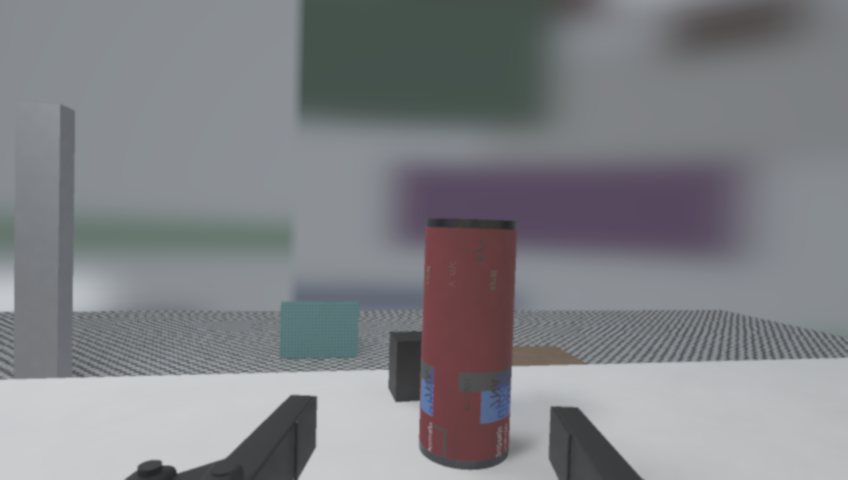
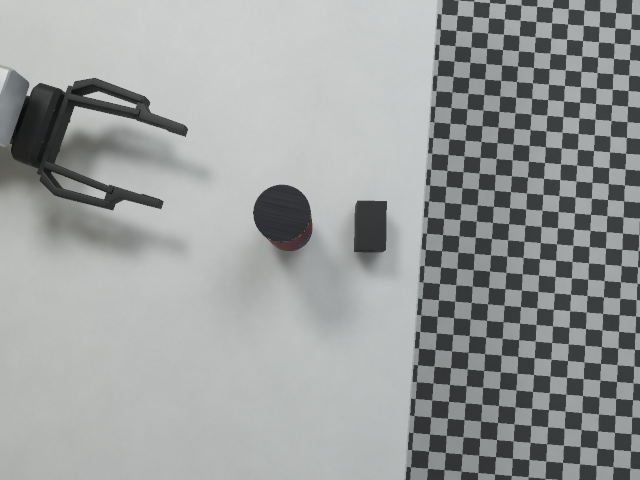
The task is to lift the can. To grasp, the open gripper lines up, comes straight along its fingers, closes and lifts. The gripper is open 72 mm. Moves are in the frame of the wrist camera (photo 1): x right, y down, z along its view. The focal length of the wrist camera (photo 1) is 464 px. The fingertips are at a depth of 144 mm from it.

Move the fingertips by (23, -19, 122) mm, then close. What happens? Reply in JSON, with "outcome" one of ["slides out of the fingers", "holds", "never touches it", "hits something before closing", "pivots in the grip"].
{"outcome": "holds"}
